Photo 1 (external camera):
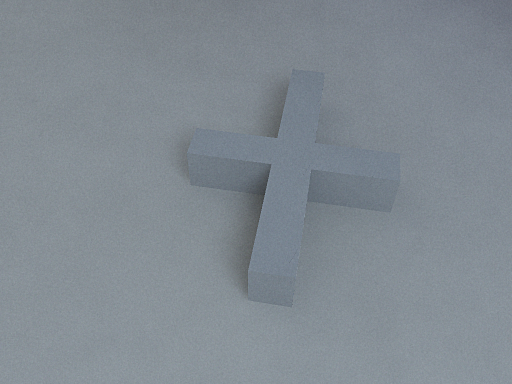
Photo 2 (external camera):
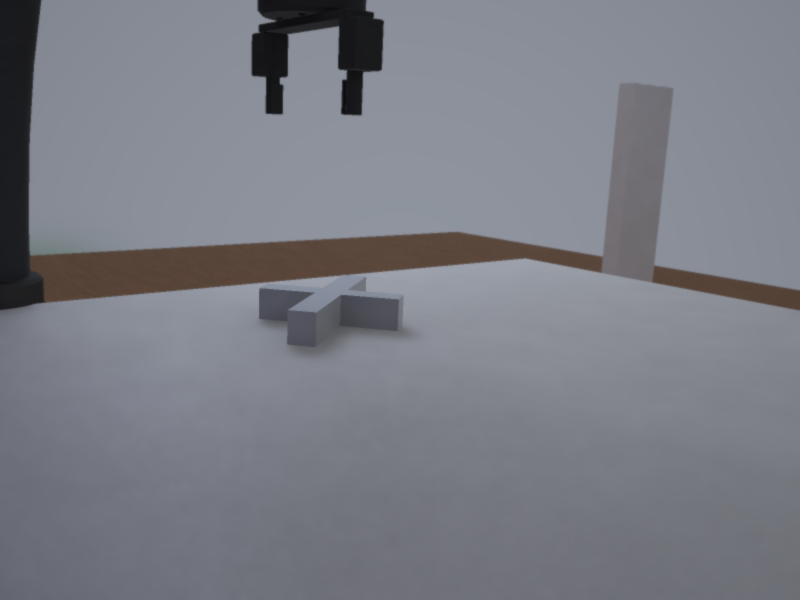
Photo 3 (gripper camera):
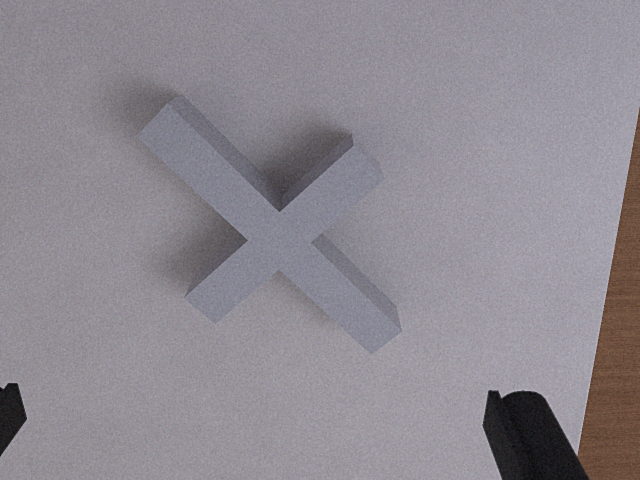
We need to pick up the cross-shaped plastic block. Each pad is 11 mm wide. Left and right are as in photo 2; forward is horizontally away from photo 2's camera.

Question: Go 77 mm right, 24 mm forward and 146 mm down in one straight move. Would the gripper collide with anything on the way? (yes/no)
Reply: yes
